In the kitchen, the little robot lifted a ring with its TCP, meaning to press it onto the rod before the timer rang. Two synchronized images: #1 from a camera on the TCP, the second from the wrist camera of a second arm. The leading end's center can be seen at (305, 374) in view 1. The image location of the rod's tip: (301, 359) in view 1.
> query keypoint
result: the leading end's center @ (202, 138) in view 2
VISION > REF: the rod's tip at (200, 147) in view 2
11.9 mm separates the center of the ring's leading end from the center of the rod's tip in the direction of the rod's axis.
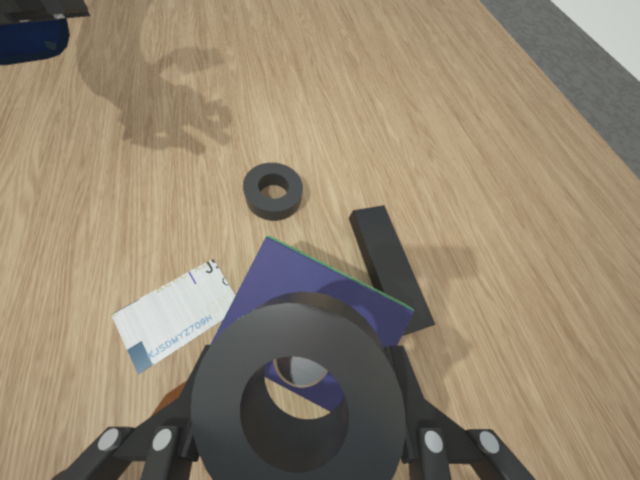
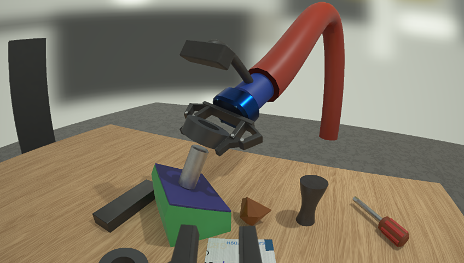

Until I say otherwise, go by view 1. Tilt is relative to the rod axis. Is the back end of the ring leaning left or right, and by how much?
Left, 5°

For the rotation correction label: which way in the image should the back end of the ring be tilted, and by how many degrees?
Right, 5°

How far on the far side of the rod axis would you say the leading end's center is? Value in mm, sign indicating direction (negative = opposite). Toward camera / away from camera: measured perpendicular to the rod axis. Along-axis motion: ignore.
-0.5

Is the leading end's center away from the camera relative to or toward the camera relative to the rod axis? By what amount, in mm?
toward, 0.5 mm

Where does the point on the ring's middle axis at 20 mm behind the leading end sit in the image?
(293, 412)

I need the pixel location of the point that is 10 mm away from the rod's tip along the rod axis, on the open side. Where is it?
(299, 372)

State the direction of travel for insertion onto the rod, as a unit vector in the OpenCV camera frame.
[0.01, 0.05, 1.00]

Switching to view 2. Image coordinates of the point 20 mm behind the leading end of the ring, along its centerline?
(208, 125)

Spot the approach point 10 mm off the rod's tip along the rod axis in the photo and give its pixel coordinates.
(203, 140)

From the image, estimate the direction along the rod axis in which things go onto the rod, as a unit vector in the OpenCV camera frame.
[-0.37, 0.92, 0.10]

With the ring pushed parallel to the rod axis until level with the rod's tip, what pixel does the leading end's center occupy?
(199, 146)

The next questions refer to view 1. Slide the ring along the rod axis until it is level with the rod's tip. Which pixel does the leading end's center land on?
(307, 359)
